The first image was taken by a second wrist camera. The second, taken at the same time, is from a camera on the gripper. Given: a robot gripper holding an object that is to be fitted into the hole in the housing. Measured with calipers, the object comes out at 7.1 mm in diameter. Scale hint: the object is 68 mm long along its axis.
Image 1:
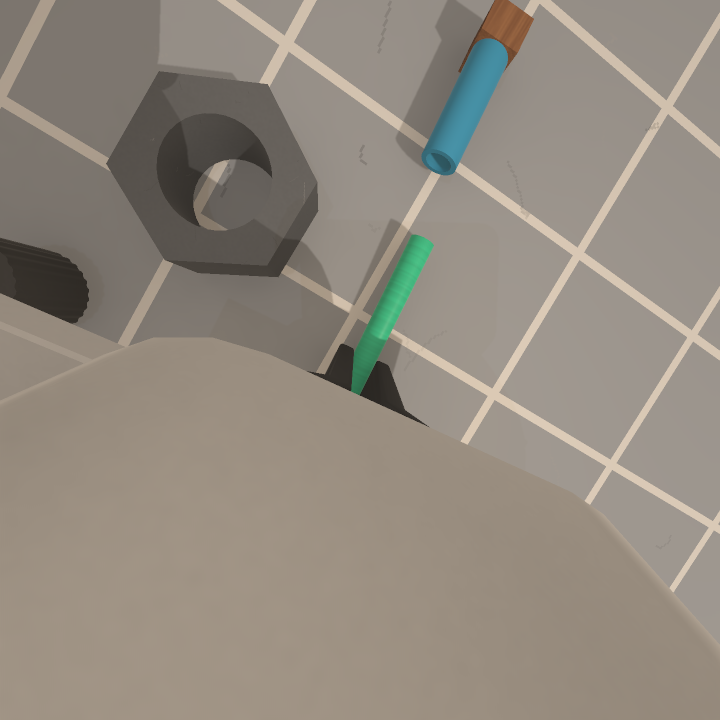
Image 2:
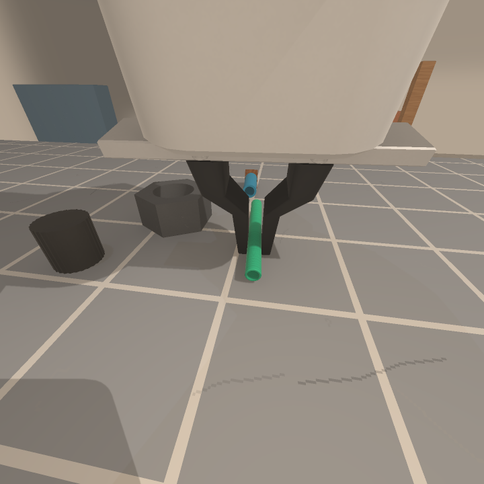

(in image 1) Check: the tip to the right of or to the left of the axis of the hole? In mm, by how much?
right, 5 mm
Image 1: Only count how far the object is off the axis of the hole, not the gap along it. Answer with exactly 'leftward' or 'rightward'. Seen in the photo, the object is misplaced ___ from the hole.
rightward
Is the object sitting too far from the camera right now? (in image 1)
Yes
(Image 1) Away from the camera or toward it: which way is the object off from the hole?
away
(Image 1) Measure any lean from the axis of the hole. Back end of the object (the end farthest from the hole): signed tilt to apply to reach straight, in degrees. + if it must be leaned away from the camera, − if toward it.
-2°
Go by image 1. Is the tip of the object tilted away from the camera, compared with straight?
No
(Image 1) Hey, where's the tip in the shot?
(422, 241)
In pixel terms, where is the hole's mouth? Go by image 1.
(438, 162)
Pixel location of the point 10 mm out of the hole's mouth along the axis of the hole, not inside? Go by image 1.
(421, 197)
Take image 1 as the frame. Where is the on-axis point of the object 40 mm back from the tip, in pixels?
(359, 368)
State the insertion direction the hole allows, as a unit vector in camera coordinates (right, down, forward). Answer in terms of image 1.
[0.44, -0.90, -0.05]
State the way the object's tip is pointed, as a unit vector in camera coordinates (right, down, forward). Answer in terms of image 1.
[0.44, -0.89, -0.09]
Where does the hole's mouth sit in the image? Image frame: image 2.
(249, 191)
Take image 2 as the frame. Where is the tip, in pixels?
(256, 204)
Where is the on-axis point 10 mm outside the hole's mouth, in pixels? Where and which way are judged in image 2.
(248, 196)
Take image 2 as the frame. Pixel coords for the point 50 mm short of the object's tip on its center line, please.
(254, 249)
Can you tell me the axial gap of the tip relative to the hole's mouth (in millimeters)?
20 mm
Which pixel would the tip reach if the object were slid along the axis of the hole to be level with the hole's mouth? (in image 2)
(256, 193)
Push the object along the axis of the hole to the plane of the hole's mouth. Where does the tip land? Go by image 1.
(454, 175)
